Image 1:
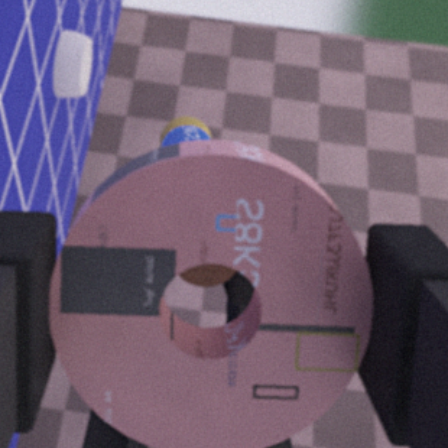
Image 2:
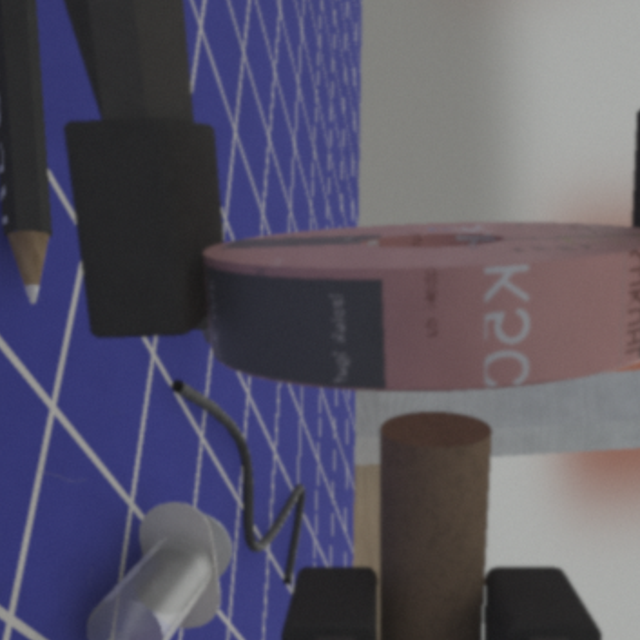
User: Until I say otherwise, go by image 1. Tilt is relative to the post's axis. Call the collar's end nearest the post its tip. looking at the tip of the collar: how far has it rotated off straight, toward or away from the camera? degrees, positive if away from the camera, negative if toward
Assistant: +3°

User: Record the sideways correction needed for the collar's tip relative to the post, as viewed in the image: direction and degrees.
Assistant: Left, 2°

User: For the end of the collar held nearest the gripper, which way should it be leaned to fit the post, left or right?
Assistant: right

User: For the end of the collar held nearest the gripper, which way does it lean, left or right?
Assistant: left

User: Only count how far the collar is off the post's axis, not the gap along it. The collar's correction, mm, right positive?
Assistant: 0.6 mm

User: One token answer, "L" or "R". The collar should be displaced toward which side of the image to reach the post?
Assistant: R
